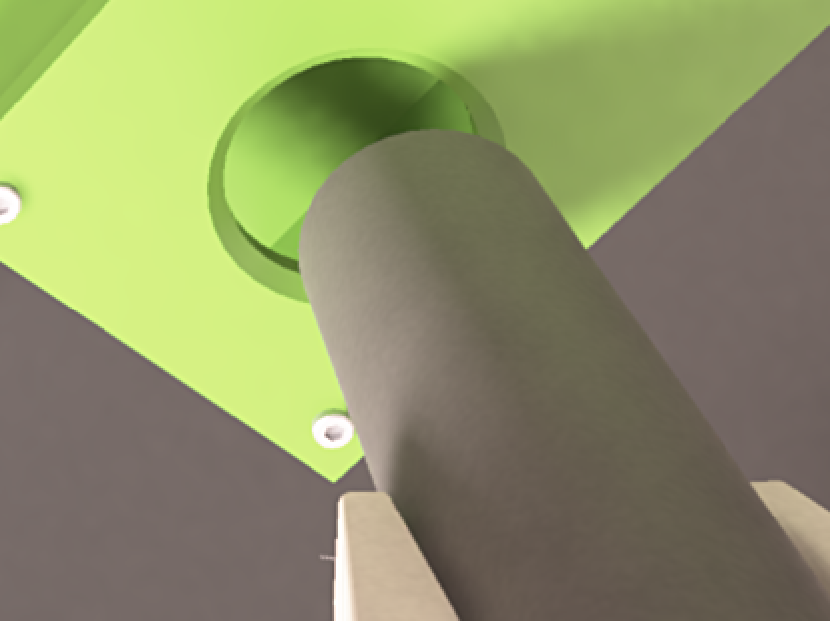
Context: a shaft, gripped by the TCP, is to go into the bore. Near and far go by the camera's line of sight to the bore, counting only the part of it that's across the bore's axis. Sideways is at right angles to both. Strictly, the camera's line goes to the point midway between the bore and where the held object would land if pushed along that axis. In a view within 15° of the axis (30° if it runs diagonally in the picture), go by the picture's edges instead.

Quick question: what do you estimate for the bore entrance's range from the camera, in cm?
17.7 cm

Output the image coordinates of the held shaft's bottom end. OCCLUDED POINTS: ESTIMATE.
(426, 246)

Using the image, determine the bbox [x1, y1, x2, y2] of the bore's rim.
[227, 65, 485, 290]

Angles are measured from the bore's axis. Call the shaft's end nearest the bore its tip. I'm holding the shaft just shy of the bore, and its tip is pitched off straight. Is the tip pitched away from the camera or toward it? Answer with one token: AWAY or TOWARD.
AWAY

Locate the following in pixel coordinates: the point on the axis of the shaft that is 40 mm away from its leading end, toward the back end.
(569, 522)

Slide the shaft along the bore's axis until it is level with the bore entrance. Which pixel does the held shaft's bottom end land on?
(391, 174)

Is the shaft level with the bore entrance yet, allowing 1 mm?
no

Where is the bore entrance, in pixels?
(356, 181)

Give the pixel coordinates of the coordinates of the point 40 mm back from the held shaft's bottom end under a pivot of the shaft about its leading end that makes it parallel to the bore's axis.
(580, 564)

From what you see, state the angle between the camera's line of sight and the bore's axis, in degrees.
34°

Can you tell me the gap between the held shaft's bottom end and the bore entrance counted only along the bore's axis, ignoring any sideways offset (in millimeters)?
13 mm

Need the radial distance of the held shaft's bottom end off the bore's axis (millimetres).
3 mm
